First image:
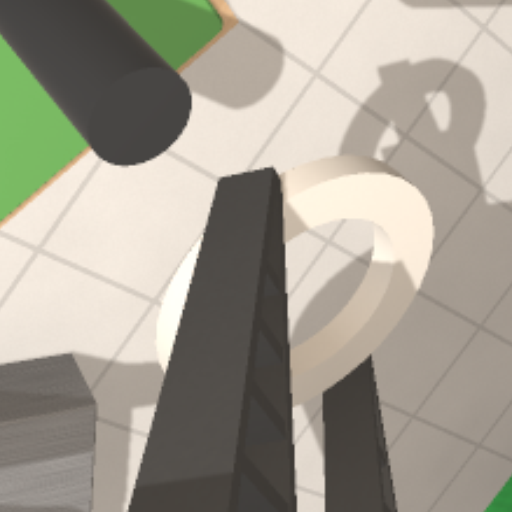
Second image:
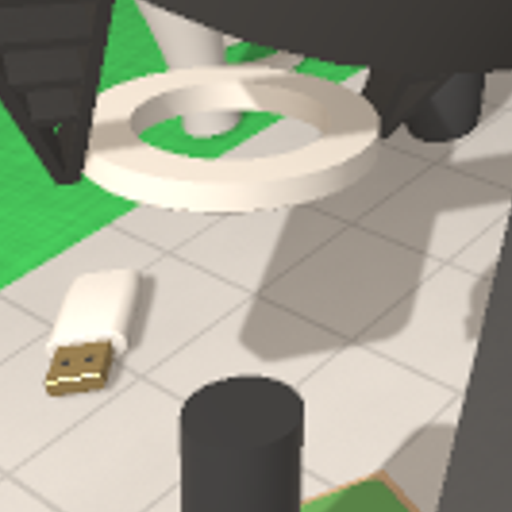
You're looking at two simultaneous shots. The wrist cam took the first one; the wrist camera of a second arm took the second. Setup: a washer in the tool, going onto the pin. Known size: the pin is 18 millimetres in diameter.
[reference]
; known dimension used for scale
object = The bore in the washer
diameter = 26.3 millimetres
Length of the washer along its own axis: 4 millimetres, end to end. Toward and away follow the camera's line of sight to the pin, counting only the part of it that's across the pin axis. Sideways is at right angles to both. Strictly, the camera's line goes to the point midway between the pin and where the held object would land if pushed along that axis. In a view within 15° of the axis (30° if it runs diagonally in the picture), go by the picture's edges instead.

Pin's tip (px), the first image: (141, 117)
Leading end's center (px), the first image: (292, 282)
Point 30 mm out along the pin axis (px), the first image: (239, 229)
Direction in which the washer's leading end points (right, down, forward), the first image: [-0.55, -0.54, 0.63]
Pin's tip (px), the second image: (242, 410)
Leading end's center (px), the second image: (232, 147)
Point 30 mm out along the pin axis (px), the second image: (245, 234)
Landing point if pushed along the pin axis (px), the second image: (230, 413)
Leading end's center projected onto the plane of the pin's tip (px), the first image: (137, 109)
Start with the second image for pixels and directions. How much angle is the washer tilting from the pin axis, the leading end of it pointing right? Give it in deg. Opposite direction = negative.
0
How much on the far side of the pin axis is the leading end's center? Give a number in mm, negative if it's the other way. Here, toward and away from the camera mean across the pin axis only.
-0.3
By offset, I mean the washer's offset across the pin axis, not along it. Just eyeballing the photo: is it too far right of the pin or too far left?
It's too far left.
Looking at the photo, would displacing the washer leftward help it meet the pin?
No
